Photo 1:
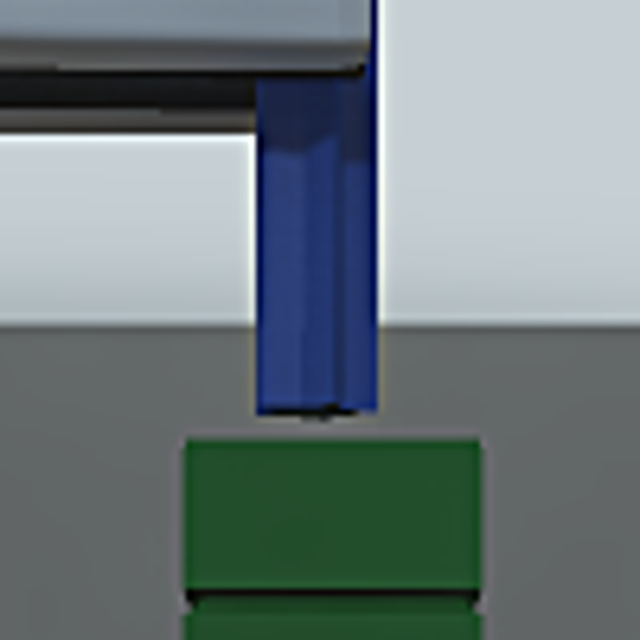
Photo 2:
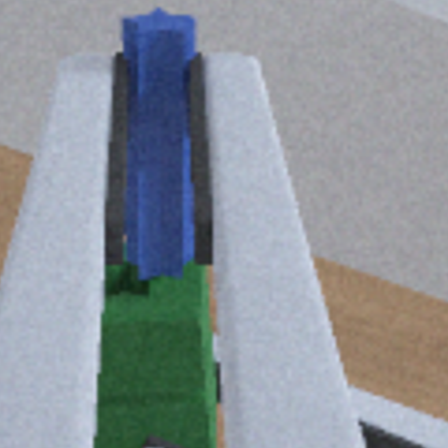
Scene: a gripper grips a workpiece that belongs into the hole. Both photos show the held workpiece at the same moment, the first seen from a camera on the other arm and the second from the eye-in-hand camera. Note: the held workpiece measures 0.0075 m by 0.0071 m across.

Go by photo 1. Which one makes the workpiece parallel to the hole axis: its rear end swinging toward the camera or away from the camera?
Away
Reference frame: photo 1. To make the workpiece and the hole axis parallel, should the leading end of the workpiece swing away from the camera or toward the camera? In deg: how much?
Toward, 5°
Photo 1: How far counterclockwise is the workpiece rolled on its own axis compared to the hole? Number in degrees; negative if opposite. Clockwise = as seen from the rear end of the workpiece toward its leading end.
+5
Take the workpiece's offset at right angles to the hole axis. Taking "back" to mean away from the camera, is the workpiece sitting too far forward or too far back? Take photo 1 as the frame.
too far forward
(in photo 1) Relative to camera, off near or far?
Near
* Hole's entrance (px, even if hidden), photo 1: (332,467)
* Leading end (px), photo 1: (310,412)
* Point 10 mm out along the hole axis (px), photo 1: (332,307)
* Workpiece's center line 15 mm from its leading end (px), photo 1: (311,162)
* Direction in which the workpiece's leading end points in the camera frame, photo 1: [0.00, 1.00, 0.00]
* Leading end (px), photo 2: (159,264)
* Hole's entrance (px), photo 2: (125,279)
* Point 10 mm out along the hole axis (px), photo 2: (117,199)
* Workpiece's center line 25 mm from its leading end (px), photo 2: (159,50)
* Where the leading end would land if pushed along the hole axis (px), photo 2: (161,284)
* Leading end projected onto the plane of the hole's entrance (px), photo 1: (310,453)
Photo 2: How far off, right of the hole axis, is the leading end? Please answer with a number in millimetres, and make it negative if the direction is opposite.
+4
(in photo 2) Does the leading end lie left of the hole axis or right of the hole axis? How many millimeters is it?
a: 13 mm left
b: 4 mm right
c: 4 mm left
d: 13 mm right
b
